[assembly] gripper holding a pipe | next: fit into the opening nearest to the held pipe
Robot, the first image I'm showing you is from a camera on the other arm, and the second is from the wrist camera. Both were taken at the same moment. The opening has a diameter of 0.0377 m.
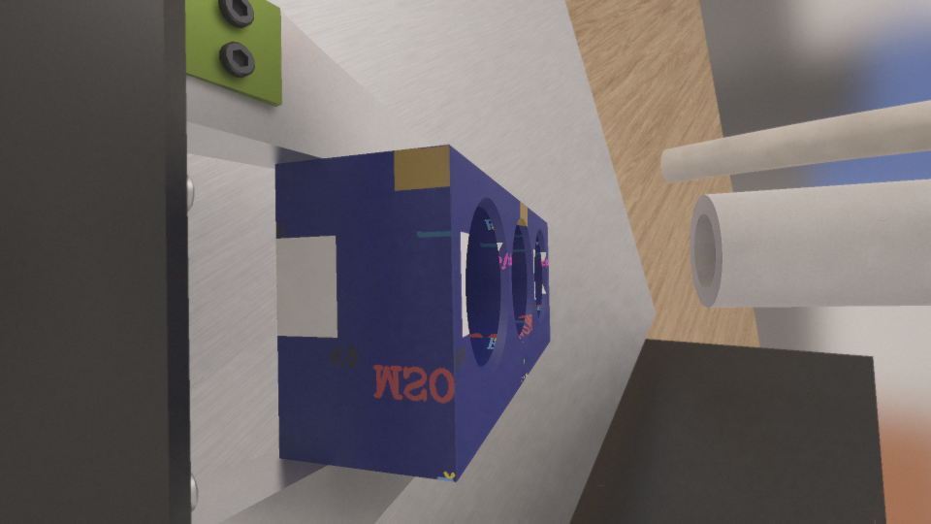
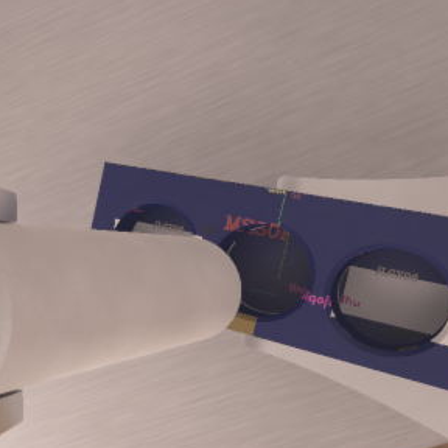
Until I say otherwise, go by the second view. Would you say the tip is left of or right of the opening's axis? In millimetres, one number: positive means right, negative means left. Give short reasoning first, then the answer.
Tip at (187, 288), opening at (257, 270)
Gap along the axis ≈ 56.8 mm
Pushed straight in, it lands at (229, 283)
Its miss has a component of 28.7 px left
Scale that way ≈ 2.6 px/mm
Offset = 28.7 / 2.6 = 11.0 mm
So: -11.0
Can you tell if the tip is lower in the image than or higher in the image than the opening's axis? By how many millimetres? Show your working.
Tip at (187, 288), opening at (257, 270)
Gap along the axis ≈ 56.8 mm
Pushed straight in, it lands at (229, 283)
Its miss has a component of 14.0 px down in the image
Scale that way ≈ 2.46 px/mm
Offset = 14.0 / 2.46 = 5.7 mm
So: 5.7 mm lower
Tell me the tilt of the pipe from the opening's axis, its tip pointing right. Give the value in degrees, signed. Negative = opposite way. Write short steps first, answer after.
Tip at (187, 288)
50 mm back along its center line: (125, 294)
If it were straight, that would be at (133, 294)
The difference has a component of 8.4 px left
At about 3.34 px/mm, that's 8.4 / 3.34 = 2.5 mm
Its back end leans asin(2.5 / 50) = 3° that way, so its tip points right
So: 3
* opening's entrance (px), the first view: (523, 279)
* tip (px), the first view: (704, 251)
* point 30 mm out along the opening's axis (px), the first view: (617, 278)
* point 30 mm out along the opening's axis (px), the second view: (239, 271)
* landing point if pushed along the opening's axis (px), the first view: (527, 256)
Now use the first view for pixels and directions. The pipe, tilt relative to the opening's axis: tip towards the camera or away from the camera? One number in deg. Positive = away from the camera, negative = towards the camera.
-3
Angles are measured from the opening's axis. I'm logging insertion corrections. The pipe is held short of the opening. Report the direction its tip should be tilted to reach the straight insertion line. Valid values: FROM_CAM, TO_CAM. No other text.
FROM_CAM
